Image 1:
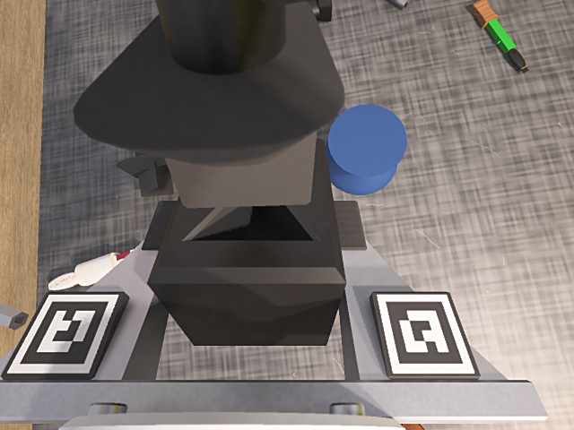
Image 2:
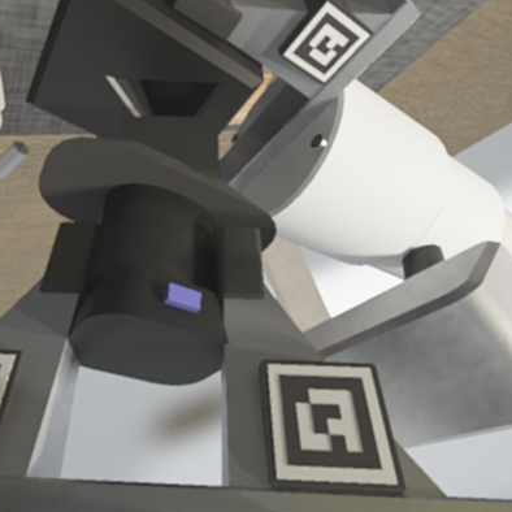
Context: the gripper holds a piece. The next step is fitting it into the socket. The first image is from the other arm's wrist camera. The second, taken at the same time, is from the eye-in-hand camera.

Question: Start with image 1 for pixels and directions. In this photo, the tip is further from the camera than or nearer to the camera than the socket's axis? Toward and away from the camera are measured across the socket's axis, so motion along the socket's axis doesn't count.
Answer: Nearer

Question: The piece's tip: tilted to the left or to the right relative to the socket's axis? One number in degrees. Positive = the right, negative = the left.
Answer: 0

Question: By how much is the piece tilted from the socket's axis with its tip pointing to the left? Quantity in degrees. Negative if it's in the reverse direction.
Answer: 0

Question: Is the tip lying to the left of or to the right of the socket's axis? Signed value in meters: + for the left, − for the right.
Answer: 0.000

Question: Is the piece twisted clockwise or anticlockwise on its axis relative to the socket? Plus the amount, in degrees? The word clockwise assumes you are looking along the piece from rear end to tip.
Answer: 3 degrees anticlockwise

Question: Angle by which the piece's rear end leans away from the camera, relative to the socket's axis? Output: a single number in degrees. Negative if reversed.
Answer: 0

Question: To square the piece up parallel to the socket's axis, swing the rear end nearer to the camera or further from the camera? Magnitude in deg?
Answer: 0 degrees
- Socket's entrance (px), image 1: (254, 211)
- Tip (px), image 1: (249, 183)
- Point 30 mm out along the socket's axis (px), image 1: (239, 90)
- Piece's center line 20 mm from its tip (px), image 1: (237, 89)
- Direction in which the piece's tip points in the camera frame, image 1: [0.00, 0.67, 0.74]
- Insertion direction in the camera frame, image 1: [0.00, 0.67, 0.74]
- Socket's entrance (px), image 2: (166, 109)
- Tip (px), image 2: (171, 138)
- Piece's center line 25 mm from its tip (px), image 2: (163, 207)
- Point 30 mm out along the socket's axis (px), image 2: (157, 183)
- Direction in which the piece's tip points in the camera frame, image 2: [0.04, -0.79, 0.61]
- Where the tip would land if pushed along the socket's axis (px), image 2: (173, 113)
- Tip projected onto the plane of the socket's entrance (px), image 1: (254, 218)
